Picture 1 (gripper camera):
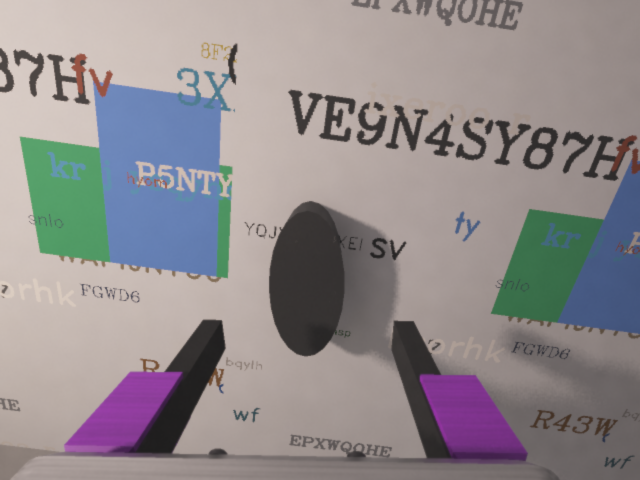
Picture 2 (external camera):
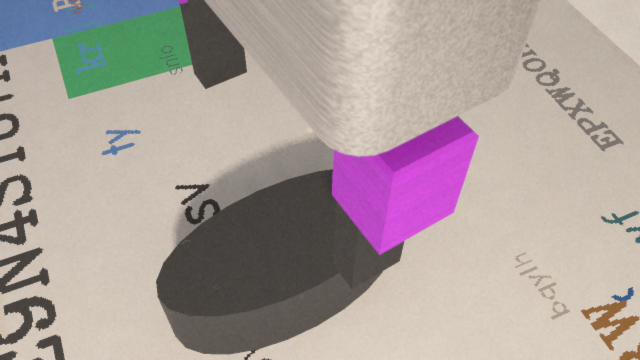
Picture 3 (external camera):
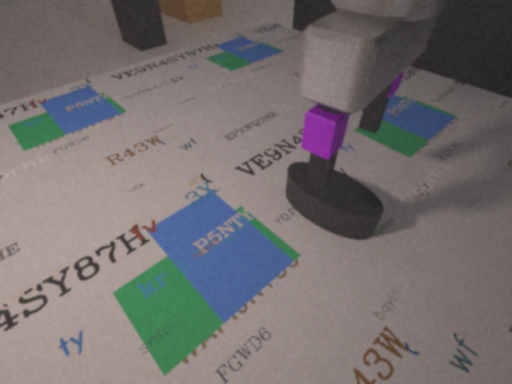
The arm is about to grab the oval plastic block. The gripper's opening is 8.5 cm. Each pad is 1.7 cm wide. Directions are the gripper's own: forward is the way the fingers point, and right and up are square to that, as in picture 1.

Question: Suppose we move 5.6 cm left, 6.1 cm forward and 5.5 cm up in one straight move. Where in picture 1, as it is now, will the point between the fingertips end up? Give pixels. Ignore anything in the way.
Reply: (227, 204)

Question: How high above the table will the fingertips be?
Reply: 1.6 cm

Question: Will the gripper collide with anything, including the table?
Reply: Yes

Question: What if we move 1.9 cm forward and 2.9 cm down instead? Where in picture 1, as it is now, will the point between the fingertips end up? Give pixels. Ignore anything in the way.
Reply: (310, 354)

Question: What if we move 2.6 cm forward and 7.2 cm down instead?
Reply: (312, 401)

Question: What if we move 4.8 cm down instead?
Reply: (309, 408)
